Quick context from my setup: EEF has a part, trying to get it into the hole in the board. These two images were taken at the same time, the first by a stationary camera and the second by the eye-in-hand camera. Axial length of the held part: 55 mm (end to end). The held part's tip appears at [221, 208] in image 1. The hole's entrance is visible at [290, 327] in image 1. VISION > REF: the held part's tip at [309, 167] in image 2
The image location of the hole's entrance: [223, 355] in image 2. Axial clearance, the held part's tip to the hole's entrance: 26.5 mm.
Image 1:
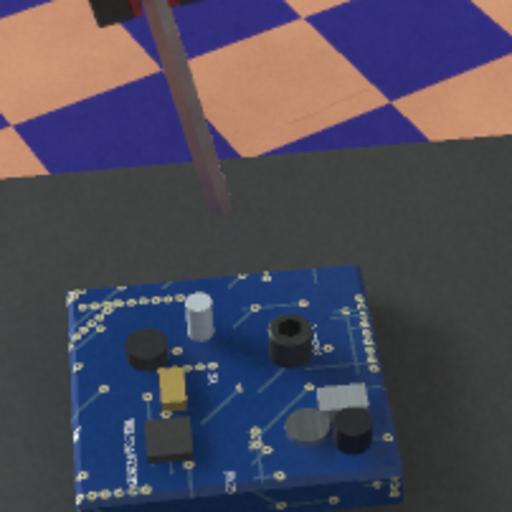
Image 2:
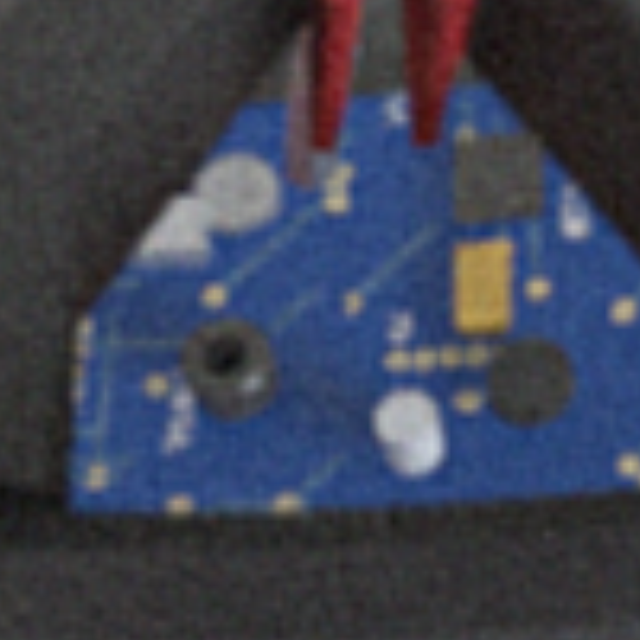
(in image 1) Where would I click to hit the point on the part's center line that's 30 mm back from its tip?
[166, 35]
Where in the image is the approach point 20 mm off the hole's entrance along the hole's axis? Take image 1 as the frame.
[287, 228]
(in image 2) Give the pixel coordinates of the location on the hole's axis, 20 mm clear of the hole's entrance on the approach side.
[178, 242]
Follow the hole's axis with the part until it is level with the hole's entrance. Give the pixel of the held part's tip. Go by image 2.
[353, 327]
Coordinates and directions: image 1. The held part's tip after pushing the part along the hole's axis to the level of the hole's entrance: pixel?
[229, 342]
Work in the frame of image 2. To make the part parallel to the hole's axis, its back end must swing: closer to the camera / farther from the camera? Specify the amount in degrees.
Unclear from this view: somewhere between 18.0° closer and 17.0° farther. I'd look again from closer, or from another side.
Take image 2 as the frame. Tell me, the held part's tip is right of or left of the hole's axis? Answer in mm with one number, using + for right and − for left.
9.3
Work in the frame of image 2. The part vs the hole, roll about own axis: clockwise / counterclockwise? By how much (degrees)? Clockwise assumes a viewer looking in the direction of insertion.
Unclear from this view: probably between 0.0° and 32.0° counterclockwise. A closer look or another angle would help.
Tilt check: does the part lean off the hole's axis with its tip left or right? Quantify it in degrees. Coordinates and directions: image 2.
Hard to tell from this view: probably between 21.0° left and 14.0° right. A closer look or another angle would help.
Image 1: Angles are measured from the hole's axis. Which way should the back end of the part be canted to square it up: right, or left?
It should be canted right.
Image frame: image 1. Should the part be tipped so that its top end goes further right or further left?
right
